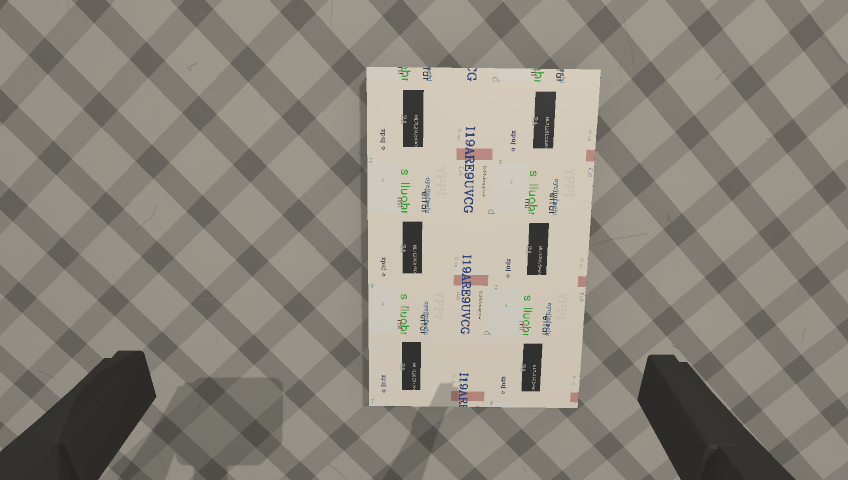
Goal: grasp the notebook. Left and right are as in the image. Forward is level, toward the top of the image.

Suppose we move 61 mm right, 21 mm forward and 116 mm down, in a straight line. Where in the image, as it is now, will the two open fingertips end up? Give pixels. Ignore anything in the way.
[429, 215] and [670, 216]

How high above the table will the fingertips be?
9 mm

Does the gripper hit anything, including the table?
Yes.

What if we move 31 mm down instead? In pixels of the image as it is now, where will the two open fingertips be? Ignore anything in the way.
[211, 325] and [593, 328]

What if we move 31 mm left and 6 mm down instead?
[28, 362] and [493, 366]
